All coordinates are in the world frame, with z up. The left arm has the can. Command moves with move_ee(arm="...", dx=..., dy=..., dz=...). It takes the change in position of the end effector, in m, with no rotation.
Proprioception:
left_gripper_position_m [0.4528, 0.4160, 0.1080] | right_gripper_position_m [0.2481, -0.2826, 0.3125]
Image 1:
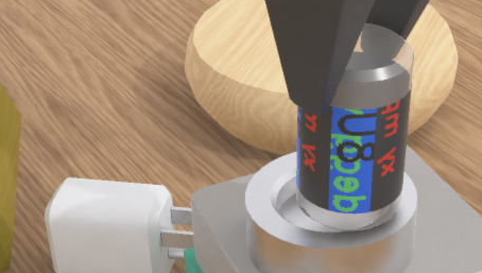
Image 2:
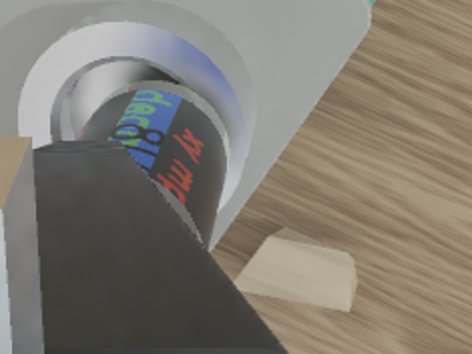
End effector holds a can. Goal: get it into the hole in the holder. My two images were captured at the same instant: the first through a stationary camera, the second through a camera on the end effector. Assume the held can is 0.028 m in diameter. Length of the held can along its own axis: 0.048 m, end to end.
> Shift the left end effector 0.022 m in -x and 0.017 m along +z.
move_ee(arm="left", dx=-0.0220, dy=0.0000, dz=0.0170)
